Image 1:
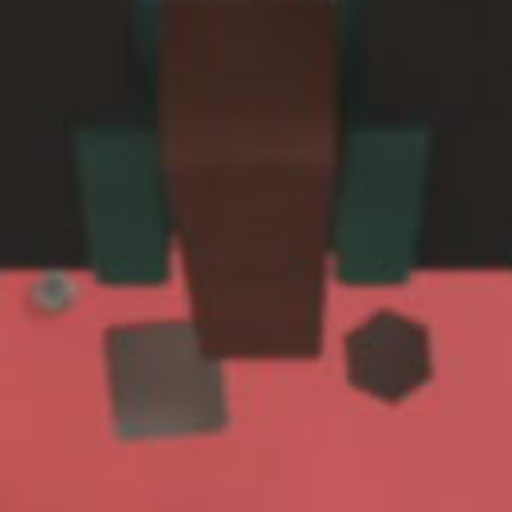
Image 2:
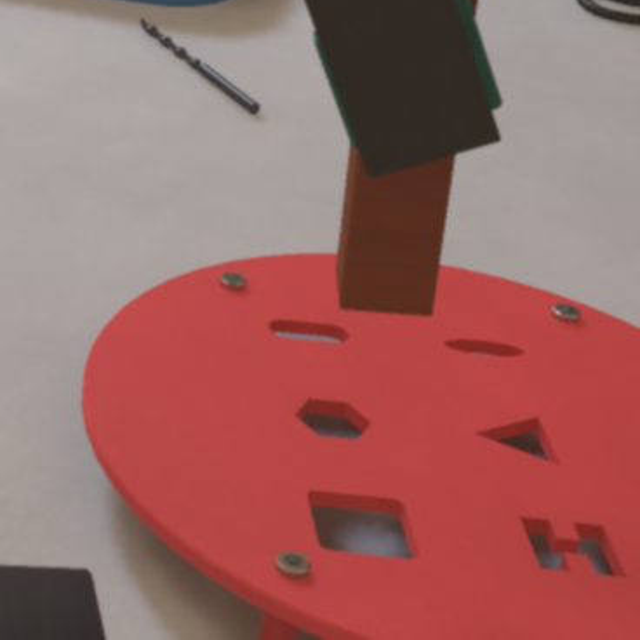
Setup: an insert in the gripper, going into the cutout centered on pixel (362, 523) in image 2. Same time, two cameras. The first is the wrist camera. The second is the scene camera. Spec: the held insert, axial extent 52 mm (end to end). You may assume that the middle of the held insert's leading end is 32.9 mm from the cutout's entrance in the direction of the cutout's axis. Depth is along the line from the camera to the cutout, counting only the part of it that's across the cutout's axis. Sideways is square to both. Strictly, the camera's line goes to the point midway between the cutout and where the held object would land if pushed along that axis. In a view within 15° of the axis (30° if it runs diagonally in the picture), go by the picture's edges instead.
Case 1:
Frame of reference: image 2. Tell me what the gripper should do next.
Tilt the insert's back end 4° right and 2° to the far side, pivoting on its tip. Turn it 6° counterclockwise, as seen from its back end. Move the insert 4 mm right and 11 mm to the near side. Then guide it straight in.
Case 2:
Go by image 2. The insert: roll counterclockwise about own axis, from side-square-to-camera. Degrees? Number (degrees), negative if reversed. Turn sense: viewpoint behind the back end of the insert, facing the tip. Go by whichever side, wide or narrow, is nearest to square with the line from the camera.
7
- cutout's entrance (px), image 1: x=165, y=379
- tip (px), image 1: x=260, y=299
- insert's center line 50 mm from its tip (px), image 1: x=248, y=89
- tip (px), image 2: x=382, y=290
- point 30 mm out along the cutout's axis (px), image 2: x=402, y=350
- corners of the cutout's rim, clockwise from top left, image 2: x=305, y=489, x=402, y=499, x=421, y=560, x=319, y=549
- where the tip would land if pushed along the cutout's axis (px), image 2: x=341, y=476
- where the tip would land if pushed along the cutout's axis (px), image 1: x=258, y=359
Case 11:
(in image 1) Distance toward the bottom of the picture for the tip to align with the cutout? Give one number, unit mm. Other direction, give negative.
2
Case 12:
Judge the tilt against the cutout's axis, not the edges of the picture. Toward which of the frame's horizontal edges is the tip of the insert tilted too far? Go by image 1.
Toward the bottom edge
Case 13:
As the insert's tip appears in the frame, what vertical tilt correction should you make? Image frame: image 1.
Tip tilted up
